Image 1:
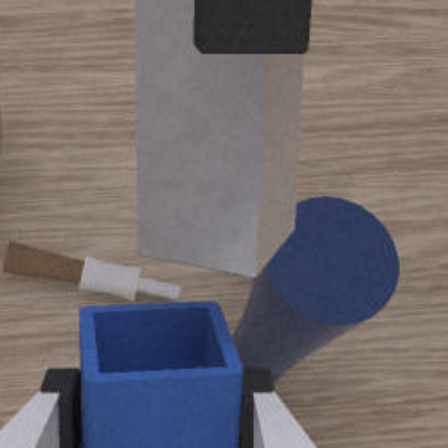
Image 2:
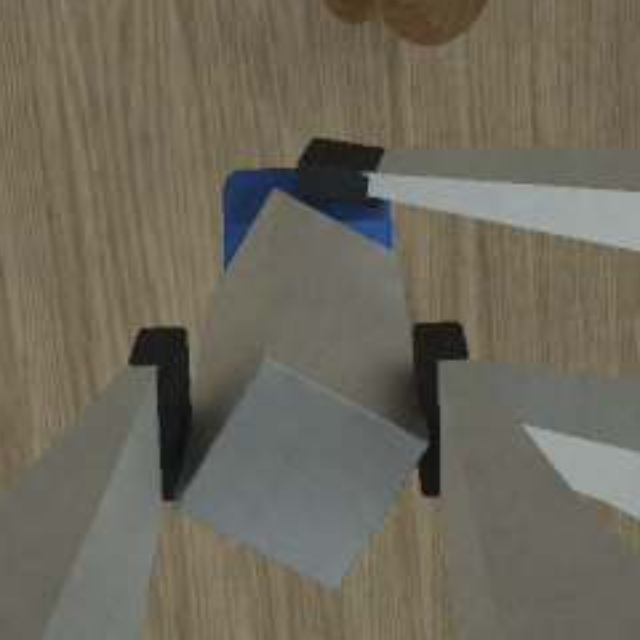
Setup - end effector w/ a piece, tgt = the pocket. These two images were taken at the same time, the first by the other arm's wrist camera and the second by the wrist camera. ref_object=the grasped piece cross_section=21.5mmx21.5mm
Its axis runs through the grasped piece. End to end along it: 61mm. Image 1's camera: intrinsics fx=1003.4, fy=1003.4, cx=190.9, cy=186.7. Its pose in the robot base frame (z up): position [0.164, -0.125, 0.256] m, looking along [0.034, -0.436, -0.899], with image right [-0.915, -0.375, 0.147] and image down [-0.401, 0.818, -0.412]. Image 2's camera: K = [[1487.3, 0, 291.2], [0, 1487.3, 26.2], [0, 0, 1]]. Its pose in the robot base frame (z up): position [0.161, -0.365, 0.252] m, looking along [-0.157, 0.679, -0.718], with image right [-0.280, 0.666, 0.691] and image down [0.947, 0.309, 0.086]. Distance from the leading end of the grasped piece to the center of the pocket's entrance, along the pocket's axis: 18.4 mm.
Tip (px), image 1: (218,242)
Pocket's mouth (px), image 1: (156,338)
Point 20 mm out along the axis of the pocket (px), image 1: (158,237)
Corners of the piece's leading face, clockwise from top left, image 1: (137,255), (187,211), (294,230), (255,278)
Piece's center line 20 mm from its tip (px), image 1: (221,136)
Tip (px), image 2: (301,277)
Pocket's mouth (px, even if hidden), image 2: (307,300)
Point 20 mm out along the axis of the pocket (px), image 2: (306,348)
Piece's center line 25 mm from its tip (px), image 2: (301,345)
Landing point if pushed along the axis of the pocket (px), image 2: (302,237)
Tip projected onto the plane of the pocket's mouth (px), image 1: (215,333)

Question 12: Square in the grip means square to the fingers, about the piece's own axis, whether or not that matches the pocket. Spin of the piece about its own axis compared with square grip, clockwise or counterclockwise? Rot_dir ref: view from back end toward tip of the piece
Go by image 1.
Clockwise

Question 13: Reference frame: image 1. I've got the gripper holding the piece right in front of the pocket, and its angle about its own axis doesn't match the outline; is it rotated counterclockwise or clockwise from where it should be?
It's rotated 31° clockwise from where it should be.

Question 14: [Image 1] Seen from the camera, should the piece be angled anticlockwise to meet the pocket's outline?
Yes

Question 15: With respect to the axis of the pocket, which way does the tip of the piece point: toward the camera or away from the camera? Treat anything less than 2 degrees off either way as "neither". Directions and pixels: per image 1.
neither

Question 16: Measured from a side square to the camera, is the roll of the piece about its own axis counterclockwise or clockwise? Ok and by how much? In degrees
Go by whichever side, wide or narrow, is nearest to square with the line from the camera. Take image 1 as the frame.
Clockwise, 21 degrees

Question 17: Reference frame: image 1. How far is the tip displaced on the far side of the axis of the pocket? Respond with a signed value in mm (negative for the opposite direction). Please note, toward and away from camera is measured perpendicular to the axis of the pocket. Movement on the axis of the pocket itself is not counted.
2.1

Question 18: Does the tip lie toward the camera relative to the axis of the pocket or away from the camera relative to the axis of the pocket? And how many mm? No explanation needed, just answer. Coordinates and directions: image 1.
Away, 2.1 mm

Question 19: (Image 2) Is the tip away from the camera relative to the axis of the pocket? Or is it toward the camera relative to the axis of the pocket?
Toward
